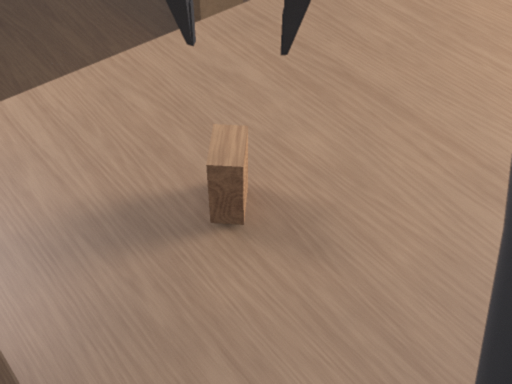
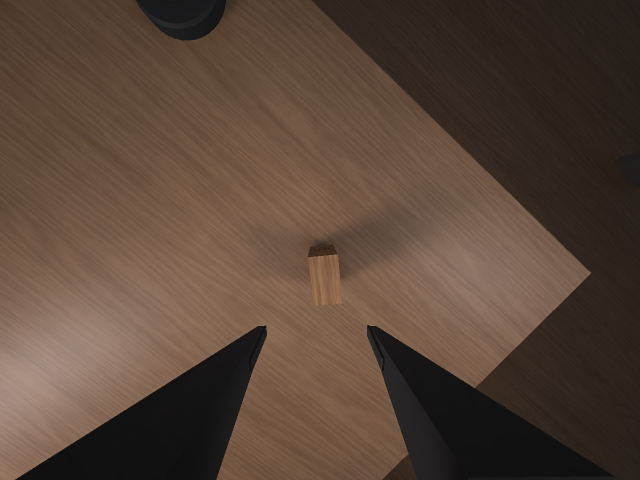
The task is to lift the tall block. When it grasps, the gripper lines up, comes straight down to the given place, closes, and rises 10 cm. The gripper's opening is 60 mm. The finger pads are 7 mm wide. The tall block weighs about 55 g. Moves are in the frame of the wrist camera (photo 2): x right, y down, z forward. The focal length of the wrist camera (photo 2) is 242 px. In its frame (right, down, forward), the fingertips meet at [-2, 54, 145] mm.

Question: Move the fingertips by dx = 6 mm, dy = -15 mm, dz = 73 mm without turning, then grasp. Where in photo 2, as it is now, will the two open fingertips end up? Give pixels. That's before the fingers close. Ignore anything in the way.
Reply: [291, 283] and [358, 283]

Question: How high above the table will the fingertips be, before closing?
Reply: 79 mm

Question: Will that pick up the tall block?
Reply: No

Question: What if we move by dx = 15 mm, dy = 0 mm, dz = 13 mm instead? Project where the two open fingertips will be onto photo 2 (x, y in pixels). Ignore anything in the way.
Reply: [295, 323] and [386, 322]

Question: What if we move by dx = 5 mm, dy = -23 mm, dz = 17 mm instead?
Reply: [279, 285] and [369, 285]

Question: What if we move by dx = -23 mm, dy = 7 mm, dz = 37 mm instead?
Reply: [247, 321] and [327, 321]

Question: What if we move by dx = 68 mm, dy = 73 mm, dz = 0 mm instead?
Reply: [380, 452] and [480, 451]
